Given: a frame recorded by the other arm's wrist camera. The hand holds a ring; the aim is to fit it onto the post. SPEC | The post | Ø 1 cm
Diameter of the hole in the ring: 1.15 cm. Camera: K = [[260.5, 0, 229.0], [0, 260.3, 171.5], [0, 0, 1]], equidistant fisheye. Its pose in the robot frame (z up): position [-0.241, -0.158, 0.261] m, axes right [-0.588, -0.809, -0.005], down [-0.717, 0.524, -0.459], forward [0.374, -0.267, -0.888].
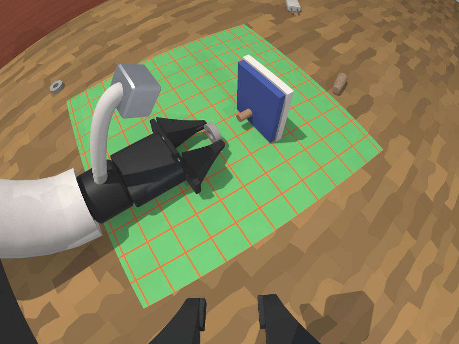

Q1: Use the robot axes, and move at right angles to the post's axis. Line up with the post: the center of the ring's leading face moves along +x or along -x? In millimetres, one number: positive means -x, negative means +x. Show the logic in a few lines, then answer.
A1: Move toward the bottom of the picture ≈ 0.2 mm, along [-0.84, 0.00, -0.54]
Move to the far side ≈ -1.2 mm, along [0.54, 0.00, -0.84]
x: 0.2 × -0.84 + -1.2 × 0.54 = -0.8 mm
So: 0.8

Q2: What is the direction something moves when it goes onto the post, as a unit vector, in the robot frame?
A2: [0.00, -1.00, 0.00]

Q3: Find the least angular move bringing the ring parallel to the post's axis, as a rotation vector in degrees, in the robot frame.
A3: [0, 0, 0]

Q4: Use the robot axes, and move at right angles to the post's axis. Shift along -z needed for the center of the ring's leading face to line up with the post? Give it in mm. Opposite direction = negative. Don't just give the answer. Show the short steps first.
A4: Move toward the bottom of the picture ≈ 0.2 mm, along [-0.84, 0.00, -0.54]
Move to the far side ≈ -1.2 mm, along [0.54, 0.00, -0.84]
z: 0.2 × -0.54 + -1.2 × -0.84 = 0.9 mm
So: -0.9

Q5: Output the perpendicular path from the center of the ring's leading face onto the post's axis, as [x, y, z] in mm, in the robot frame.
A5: [-0.8, 0.0, 0.9]
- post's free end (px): (238, 118)
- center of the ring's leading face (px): (215, 131)
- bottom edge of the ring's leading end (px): (221, 141)
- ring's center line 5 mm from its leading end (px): (212, 133)
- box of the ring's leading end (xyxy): [209, 121, 222, 141]
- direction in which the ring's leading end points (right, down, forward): [0.81, -0.52, 0.27]
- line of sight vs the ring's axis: 72°
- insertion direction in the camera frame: [0.81, -0.52, 0.27]
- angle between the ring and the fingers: 6°
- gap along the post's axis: 32.5 mm
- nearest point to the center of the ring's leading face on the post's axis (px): (216, 131)
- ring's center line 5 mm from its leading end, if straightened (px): (212, 133)
